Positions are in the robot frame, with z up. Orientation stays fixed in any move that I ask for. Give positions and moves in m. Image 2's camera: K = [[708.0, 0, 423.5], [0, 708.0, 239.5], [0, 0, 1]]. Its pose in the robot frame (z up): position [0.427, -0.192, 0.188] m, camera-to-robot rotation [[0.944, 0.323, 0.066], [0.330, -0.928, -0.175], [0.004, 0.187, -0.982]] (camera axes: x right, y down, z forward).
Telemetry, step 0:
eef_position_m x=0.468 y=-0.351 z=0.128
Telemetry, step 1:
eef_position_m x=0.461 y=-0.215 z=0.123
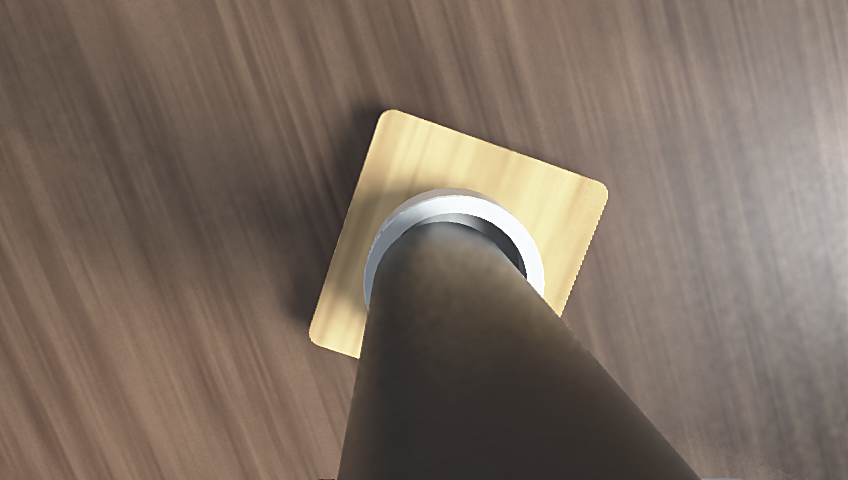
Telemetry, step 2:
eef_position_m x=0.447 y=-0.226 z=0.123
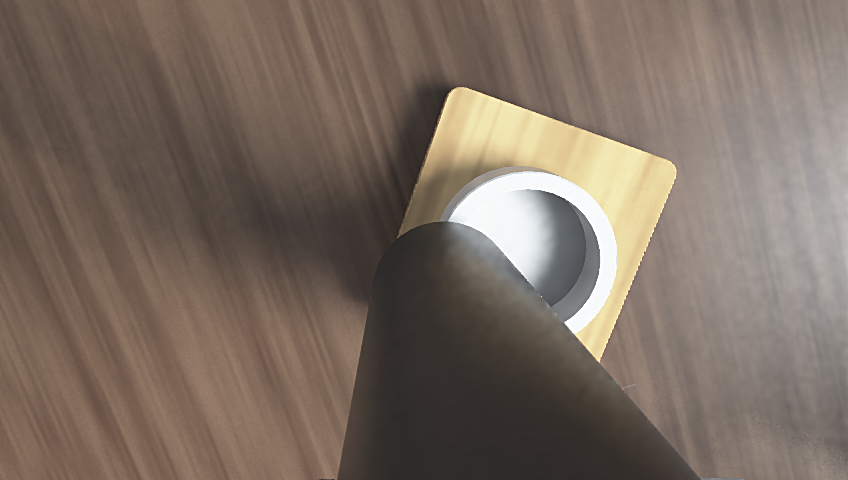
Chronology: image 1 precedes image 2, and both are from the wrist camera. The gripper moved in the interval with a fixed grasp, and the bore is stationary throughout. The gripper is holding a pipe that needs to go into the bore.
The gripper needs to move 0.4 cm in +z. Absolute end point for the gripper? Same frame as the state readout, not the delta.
x=0.447 y=-0.226 z=0.127
